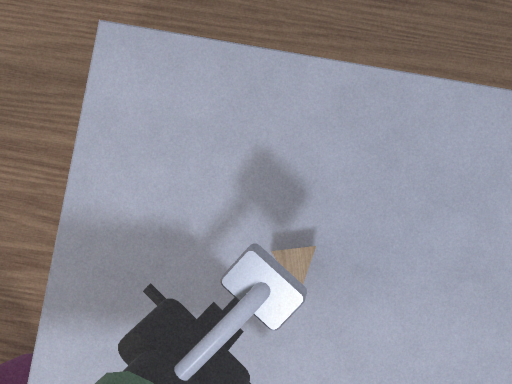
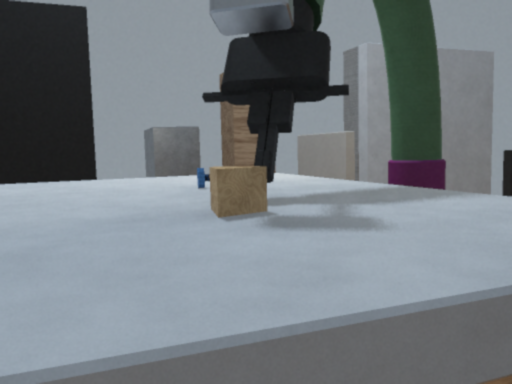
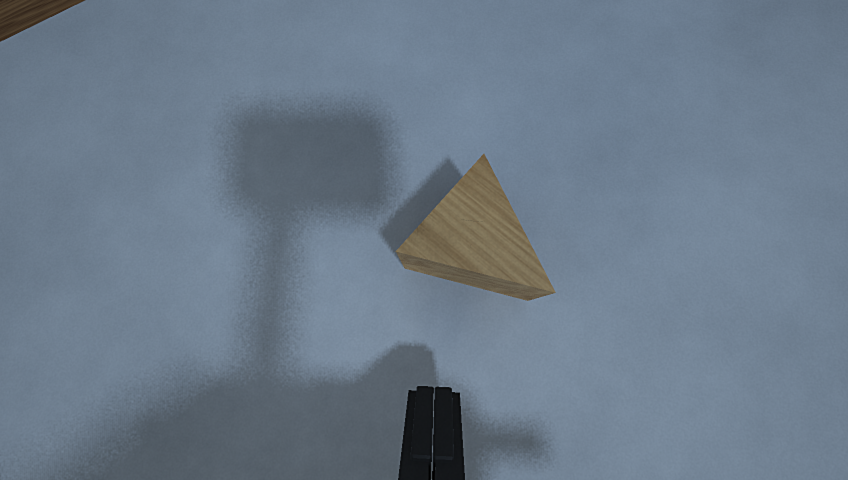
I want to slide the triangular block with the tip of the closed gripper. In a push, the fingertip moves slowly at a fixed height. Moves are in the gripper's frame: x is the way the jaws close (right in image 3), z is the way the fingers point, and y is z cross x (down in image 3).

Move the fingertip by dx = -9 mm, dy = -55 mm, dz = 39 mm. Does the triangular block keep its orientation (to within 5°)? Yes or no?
No

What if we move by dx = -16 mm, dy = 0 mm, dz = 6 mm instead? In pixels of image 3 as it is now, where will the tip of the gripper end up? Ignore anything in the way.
(383, 386)

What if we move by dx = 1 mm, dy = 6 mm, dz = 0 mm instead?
(436, 421)
